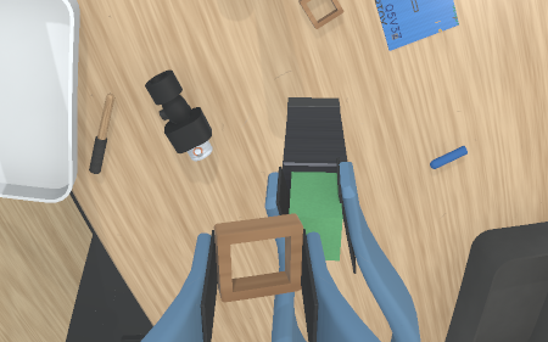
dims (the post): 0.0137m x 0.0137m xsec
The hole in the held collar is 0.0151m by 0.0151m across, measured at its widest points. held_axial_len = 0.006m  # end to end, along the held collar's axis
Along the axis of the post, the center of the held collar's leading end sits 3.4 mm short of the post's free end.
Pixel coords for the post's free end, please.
(314, 239)

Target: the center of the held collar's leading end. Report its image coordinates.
(256, 252)

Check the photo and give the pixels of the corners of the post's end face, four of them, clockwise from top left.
(288, 217), (342, 218), (339, 260), (288, 259)

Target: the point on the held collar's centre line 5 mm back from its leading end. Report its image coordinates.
(260, 263)

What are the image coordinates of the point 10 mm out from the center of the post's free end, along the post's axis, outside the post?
(315, 262)

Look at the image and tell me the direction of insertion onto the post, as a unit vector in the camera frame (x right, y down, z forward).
[0.08, -0.34, 0.94]

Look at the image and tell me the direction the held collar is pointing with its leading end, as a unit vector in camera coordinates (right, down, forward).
[-0.22, -0.32, 0.92]

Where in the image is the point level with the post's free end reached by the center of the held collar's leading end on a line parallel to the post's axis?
(257, 245)

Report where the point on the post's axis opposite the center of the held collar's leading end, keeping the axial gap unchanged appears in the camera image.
(314, 247)

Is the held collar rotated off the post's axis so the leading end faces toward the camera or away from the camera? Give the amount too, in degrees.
away, 1.4 degrees

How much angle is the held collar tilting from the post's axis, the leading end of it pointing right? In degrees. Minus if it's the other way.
-17.4

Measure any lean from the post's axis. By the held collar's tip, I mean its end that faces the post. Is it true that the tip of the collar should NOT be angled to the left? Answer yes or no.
yes

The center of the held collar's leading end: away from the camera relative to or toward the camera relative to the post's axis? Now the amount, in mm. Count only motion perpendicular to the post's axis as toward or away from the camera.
away, 3 mm

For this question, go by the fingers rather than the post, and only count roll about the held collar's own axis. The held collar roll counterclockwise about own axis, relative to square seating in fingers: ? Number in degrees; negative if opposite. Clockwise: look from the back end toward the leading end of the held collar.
0.3

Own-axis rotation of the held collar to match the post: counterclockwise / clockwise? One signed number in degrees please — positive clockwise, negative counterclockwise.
0.0

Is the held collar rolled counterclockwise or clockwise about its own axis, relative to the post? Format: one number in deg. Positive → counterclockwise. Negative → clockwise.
0.0

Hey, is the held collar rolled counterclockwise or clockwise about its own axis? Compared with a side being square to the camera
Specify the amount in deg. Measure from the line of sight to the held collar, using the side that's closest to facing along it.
clockwise, 15.9 degrees
